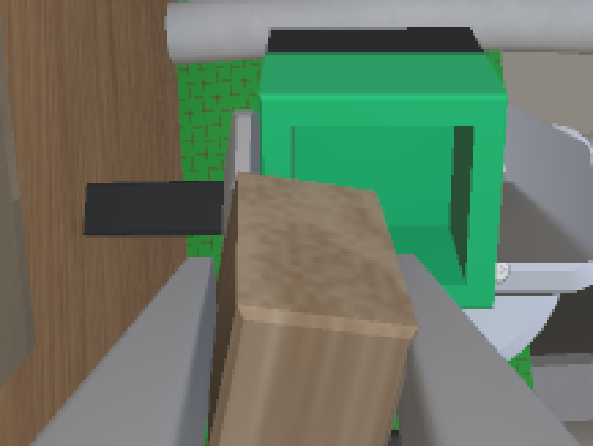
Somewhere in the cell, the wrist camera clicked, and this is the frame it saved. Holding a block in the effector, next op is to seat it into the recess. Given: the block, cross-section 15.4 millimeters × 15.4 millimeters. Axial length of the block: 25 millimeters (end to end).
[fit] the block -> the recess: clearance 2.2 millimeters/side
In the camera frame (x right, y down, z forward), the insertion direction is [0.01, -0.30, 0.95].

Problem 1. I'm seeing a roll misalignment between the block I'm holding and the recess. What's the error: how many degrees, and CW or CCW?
11° CW
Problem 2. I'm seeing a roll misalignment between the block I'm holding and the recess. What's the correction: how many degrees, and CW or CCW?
11° CCW
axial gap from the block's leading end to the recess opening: 0.9 mm
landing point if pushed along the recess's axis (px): (293, 234)
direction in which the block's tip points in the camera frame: [-0.08, -0.29, 0.95]
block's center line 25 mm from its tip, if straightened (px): (285, 400)
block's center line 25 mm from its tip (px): (311, 398)
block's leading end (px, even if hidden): (293, 239)
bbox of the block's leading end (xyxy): [222, 175, 366, 299]
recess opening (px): (380, 207)
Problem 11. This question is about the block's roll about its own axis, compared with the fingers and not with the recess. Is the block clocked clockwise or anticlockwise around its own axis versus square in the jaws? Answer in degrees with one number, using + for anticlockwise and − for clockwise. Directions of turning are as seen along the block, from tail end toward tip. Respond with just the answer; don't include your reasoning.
-11
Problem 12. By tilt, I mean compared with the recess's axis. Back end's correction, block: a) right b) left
b
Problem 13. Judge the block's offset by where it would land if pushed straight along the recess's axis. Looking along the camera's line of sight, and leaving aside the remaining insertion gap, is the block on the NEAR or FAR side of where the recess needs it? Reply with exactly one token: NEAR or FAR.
FAR
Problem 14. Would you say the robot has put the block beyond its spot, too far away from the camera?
Yes
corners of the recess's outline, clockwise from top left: (291, 126), (474, 126), (465, 284), (292, 284)
